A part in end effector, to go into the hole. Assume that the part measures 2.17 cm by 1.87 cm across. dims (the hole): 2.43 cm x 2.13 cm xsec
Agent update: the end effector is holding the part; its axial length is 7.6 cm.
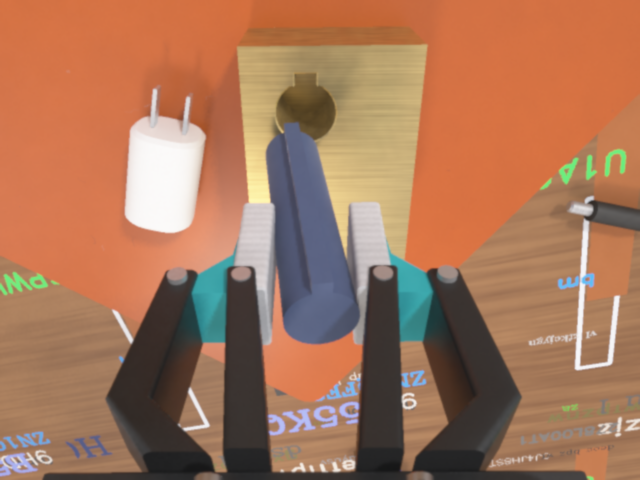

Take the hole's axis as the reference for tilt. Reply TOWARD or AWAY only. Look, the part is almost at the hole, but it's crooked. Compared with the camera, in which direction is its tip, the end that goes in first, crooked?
TOWARD
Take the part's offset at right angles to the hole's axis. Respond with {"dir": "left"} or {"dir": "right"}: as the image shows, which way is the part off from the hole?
{"dir": "left"}
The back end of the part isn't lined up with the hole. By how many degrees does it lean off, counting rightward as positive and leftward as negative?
+7°
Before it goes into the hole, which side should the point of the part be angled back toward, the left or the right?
It should be angled back toward the right.
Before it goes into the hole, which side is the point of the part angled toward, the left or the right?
It's angled toward the left.
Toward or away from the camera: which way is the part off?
Away from the camera
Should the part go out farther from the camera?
No
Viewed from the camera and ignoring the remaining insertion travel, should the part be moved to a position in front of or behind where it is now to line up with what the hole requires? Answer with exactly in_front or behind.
in_front
